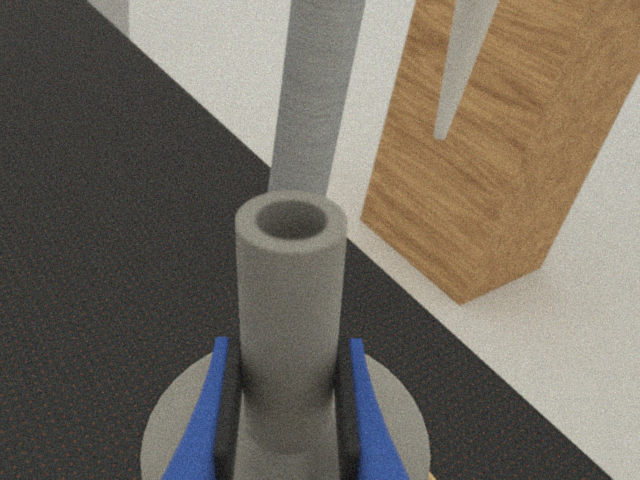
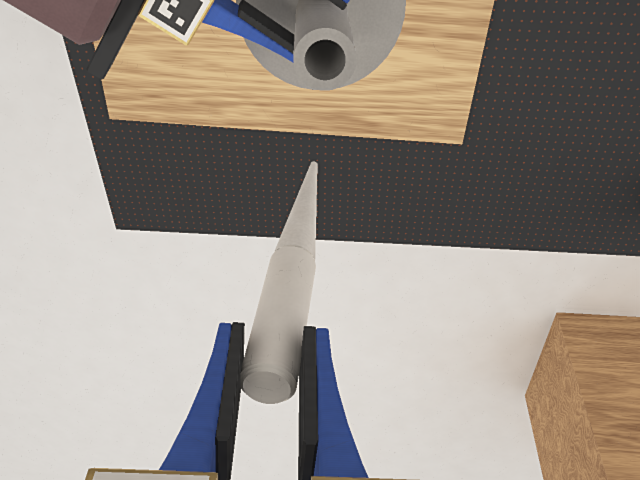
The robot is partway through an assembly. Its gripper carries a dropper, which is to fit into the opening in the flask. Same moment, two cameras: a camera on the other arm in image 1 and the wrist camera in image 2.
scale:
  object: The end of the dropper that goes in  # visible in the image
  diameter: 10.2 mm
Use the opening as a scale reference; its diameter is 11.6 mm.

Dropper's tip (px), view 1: (439, 136)
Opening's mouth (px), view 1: (291, 219)
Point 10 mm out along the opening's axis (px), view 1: (292, 163)
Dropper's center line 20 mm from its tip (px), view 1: (471, 21)
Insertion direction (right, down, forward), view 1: [-0.04, 0.81, 0.58]
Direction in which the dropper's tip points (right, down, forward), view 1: [-0.11, 0.75, 0.65]
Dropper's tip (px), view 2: (314, 164)
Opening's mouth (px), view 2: (325, 60)
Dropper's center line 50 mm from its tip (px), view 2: (292, 267)
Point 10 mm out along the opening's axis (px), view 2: (326, 72)
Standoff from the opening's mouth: 8.6 mm
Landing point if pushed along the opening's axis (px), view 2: (313, 151)
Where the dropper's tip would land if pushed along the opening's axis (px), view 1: (431, 179)
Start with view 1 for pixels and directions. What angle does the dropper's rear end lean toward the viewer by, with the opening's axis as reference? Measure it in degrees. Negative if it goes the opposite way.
4.6
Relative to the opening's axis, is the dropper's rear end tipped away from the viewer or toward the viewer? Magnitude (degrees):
Toward, 4.6 degrees
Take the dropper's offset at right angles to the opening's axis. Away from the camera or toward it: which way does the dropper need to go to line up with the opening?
toward
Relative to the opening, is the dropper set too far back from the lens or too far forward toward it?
Too far back from the lens, 17.3 mm.
